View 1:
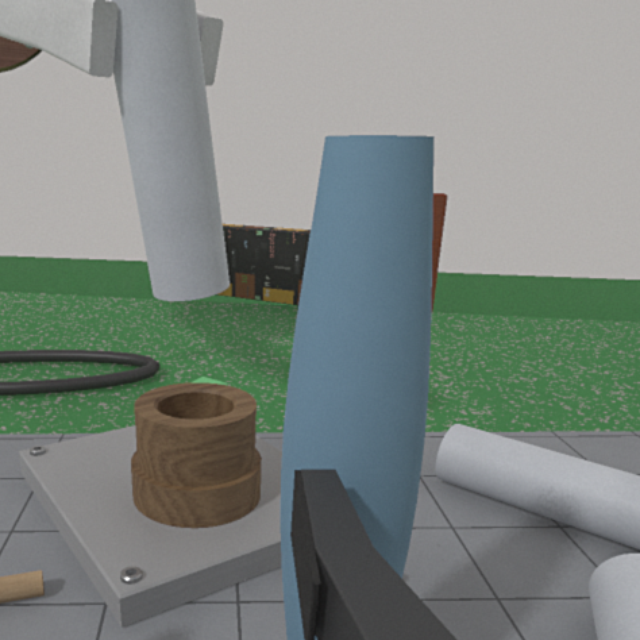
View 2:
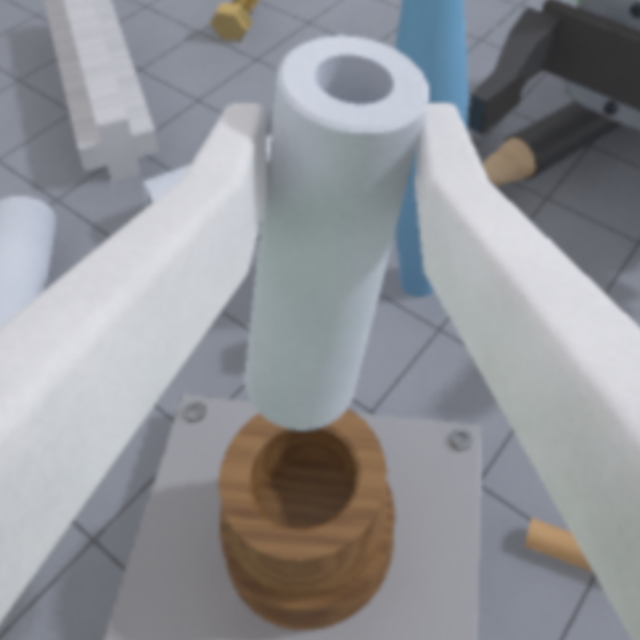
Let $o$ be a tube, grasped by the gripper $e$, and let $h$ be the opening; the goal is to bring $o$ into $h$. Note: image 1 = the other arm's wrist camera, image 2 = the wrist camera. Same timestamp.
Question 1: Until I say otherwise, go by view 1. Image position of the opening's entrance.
[195, 403]
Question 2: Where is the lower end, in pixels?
[191, 288]
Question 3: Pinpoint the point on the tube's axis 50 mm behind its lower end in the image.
[160, 84]
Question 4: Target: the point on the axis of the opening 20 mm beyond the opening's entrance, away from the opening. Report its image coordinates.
[194, 337]
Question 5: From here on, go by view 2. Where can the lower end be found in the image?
[300, 378]
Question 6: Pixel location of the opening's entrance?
[303, 472]
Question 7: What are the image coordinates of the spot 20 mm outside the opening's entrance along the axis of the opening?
[297, 422]
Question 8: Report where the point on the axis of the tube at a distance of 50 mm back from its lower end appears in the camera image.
[333, 194]
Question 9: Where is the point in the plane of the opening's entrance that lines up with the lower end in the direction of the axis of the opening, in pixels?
[309, 470]
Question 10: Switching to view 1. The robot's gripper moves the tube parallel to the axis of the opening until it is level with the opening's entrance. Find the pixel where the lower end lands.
[193, 404]
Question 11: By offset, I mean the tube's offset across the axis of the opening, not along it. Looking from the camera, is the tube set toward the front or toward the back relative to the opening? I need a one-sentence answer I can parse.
It is set toward the front.
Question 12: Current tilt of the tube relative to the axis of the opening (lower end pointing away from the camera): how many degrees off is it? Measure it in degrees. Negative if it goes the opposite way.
+5
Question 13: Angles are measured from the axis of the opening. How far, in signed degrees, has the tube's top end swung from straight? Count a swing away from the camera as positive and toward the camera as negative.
-5°
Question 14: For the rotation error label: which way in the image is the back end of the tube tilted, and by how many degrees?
Left, 7°
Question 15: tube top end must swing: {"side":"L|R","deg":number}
{"side":"R","deg":7}
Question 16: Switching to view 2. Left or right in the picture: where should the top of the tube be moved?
Left
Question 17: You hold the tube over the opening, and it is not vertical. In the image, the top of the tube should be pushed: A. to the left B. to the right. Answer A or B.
A
